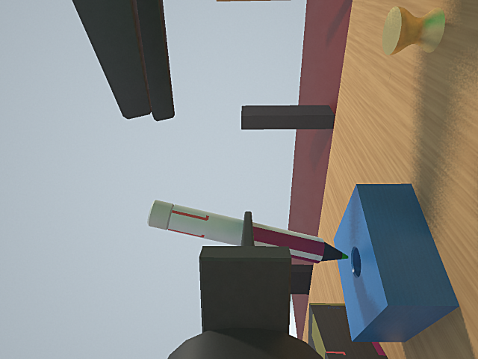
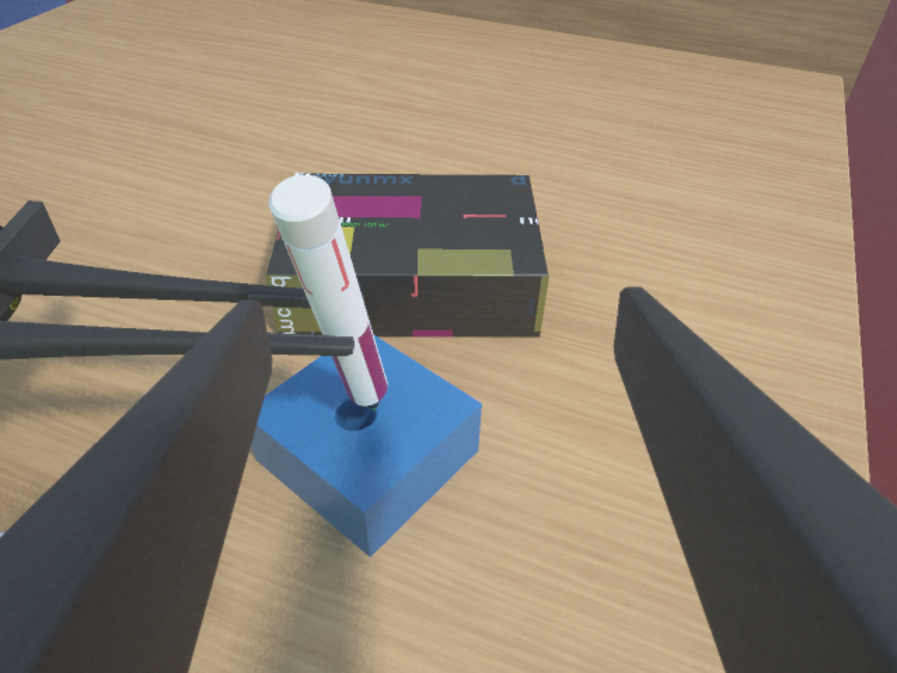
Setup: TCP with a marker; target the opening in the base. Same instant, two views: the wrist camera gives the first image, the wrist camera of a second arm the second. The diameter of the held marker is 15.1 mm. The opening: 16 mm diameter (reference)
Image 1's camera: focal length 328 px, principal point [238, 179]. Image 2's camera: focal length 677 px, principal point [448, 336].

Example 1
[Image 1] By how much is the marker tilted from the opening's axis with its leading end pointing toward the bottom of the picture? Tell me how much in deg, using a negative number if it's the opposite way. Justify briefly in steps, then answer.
Leading end at [347, 257]
50 mm back along its center line: [267, 238]
If it were straight, that would be at [263, 256]
The difference has a component of 17.4 px toward the top of the picture
At about 1.74 px/mm, that's 17.4 / 1.74 = 10.0 mm
Its tail end leans asin(10.0 / 50) = 12° that way, so its leading end points toward the bottom of the picture
Answer: 12

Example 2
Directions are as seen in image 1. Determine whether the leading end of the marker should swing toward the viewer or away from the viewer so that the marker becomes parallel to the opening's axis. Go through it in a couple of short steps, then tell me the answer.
If it were straight, the marker would be seen about 74° from end-on
It's seen about 64° from end-on
Its tail end leans 74 - 64 = 10° toward the viewer, so its leading end points away from the viewer
Answer: toward

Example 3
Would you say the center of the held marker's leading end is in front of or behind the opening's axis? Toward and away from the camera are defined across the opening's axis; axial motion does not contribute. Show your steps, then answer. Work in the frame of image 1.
Image 1: leading end at [347, 257], opening at [355, 262]
Image 2: leading end at [374, 408], opening at [355, 412]
Let g be the gap along the axis, d the offset away from image 1's camera, and s the offset downward in image 1
s ≈ -2.7 mm
In image 1 it looks 4.1 mm out along the axis: 0.95 g + 0.3 d = 4.1
In image 2 it looks 7.6 mm across the axis (right is positive): 0.97 d - 0.24 s = 7.6
Solving: g = 2.1 mm, d = 7.2 mm
Answer: behind
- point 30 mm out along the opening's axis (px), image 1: [302, 261]
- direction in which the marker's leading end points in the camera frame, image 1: [0.97, 0.23, 0.09]
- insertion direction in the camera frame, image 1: [1.00, 0.00, -0.03]
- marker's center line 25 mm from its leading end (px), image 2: [363, 378]
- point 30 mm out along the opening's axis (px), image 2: [348, 358]
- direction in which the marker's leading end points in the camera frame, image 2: [0.06, 0.52, 0.85]
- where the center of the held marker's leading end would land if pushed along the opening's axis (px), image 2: [375, 412]
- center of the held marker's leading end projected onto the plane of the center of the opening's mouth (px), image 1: [351, 257]

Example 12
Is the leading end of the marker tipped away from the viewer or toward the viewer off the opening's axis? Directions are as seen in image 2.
away
